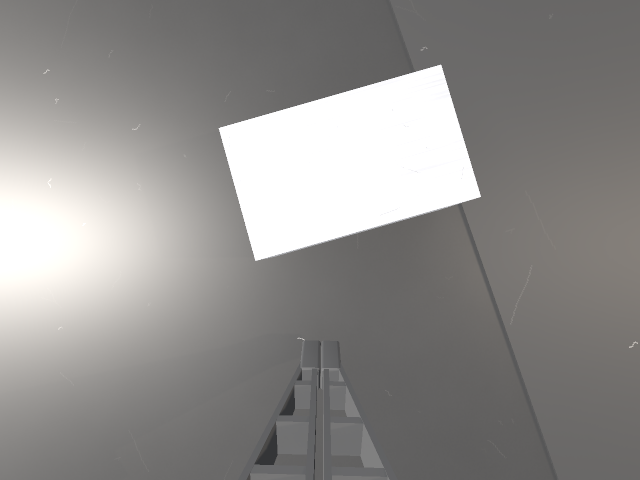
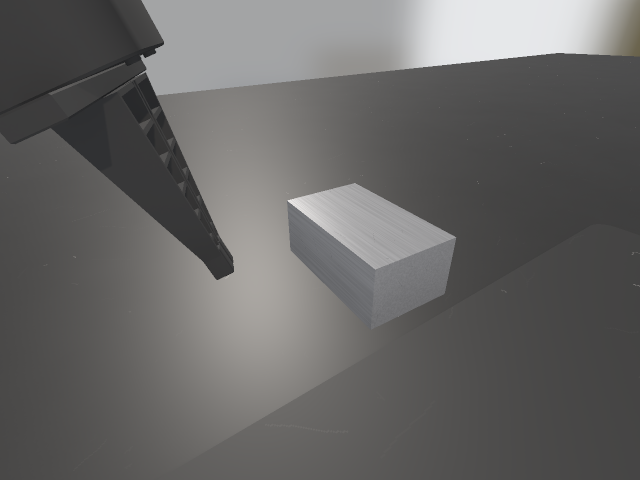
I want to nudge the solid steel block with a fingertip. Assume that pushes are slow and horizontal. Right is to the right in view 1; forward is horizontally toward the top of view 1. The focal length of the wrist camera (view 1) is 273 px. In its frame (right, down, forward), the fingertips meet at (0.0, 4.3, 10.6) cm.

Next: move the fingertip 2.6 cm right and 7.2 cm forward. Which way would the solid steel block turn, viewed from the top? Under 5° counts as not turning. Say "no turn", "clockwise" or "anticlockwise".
anticlockwise
